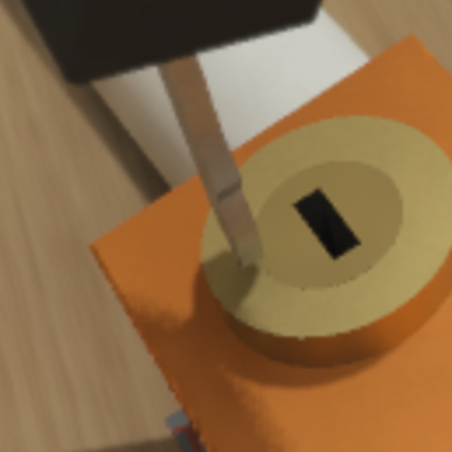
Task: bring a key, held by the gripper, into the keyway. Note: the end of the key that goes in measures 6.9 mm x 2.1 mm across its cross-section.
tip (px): (248, 254)
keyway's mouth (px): (326, 223)
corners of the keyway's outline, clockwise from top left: (292, 204), (319, 187), (361, 243), (333, 261)
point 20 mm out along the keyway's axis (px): (277, 49)
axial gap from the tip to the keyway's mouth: 1.3 mm
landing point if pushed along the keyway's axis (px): (251, 263)
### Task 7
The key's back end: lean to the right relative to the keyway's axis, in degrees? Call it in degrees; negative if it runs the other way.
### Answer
1
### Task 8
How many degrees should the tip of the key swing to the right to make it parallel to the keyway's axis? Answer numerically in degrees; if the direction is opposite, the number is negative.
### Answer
1
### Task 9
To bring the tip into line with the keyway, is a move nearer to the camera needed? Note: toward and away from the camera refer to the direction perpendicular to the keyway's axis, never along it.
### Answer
no
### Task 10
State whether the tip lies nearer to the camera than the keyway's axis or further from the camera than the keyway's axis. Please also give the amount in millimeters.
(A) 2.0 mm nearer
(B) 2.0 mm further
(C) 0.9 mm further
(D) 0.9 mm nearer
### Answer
D
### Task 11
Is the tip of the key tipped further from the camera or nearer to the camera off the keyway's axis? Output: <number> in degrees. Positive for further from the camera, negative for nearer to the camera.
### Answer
1
